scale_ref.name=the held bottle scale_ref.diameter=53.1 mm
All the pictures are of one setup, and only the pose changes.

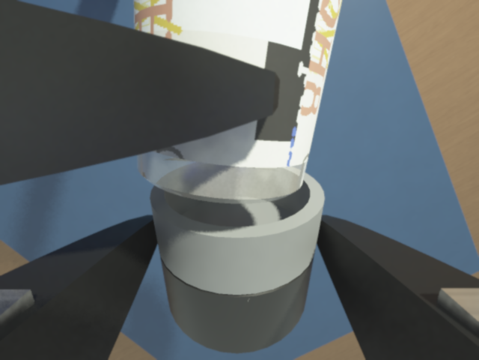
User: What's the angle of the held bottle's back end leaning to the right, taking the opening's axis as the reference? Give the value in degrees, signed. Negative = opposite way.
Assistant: 7
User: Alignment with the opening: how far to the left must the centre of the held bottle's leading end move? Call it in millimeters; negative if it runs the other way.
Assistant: -5.7
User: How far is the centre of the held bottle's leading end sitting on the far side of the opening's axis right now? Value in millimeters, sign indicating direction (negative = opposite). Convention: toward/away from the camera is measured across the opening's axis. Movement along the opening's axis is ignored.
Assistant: -14.2
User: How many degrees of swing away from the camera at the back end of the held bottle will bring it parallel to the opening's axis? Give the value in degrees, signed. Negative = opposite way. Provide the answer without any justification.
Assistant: -6
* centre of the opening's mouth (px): (237, 184)
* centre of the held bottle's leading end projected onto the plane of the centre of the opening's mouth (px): (223, 201)
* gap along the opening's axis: 11.1 mm

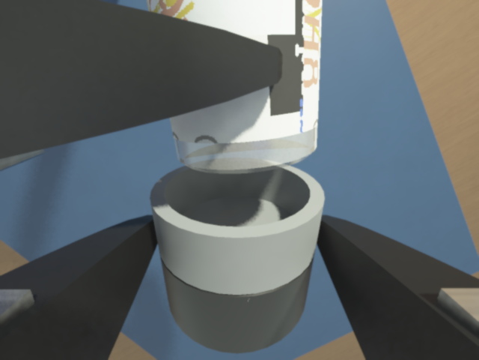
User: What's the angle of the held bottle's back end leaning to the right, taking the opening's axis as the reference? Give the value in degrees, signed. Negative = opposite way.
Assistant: -5
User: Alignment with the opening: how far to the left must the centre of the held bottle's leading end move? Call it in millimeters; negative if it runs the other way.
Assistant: 3.4
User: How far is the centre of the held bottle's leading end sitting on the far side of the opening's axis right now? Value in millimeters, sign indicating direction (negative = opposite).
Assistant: 1.2
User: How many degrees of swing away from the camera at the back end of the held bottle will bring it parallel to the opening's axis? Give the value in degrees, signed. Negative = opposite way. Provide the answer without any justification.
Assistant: -3
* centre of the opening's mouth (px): (237, 184)
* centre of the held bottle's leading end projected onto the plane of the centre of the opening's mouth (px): (245, 183)
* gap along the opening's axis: 13.8 mm
